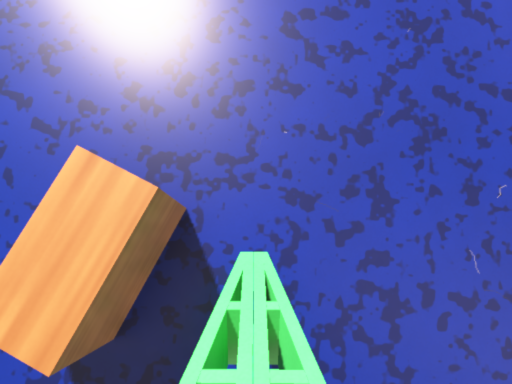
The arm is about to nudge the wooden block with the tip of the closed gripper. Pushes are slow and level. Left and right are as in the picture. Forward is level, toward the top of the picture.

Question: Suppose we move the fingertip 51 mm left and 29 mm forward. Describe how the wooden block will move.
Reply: It slides, and turns counterclockwise by about 20° (seen from above).

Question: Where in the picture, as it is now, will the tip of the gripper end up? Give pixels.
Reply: [115, 191]

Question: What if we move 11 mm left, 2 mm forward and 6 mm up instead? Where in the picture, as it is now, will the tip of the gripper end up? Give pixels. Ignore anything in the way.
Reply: [221, 267]

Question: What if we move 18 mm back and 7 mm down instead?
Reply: [253, 322]

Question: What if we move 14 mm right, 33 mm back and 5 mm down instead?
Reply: [294, 370]

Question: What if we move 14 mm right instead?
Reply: [292, 272]

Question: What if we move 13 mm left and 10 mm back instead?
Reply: [217, 301]
